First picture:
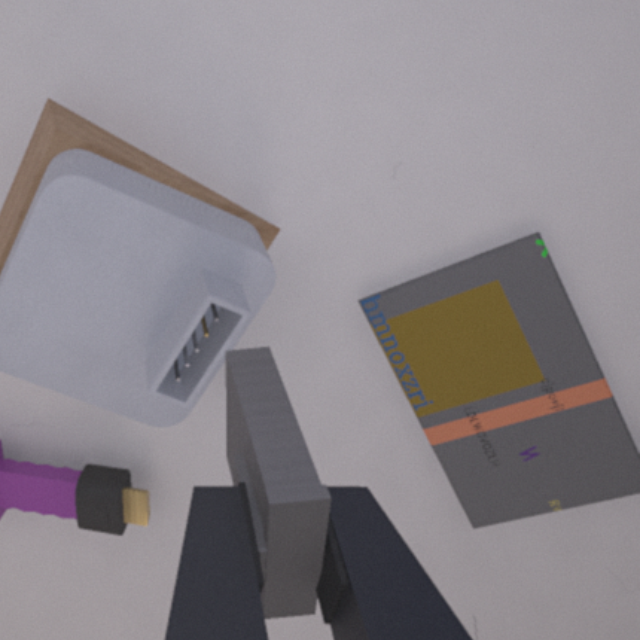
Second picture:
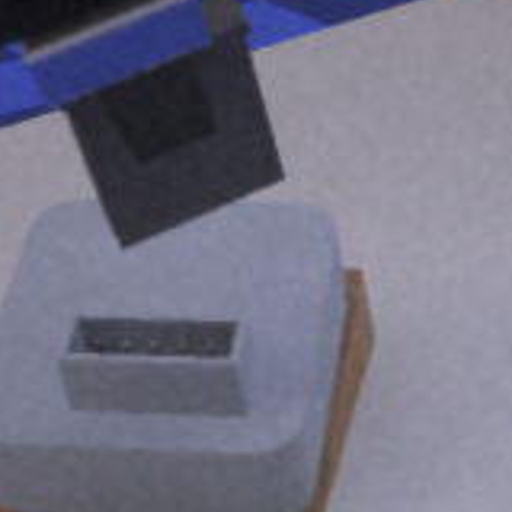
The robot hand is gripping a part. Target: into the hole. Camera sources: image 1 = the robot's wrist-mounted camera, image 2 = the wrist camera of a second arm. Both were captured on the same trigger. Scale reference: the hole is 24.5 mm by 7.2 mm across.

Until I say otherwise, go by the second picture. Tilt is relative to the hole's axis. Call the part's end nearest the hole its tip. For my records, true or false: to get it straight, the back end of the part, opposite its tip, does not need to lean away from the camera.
False

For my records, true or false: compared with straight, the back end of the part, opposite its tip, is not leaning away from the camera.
True

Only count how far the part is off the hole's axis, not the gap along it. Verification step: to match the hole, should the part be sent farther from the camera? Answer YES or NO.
YES

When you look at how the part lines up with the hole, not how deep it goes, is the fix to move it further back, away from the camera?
Yes

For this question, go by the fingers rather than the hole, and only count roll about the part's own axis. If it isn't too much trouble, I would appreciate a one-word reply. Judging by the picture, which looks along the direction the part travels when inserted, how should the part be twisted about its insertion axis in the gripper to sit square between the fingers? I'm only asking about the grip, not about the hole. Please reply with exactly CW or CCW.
CW

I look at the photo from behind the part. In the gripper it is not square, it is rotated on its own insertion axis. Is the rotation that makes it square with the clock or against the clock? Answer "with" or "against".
with

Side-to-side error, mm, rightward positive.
10.1 mm

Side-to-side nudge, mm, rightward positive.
-10.1 mm

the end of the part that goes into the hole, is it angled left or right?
right

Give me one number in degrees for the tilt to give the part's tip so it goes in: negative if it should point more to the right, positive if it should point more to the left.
+5°

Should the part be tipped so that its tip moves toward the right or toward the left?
Its tip should move toward the left.

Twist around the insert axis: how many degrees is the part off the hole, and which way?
31°, counterclockwise

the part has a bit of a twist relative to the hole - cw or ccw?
ccw
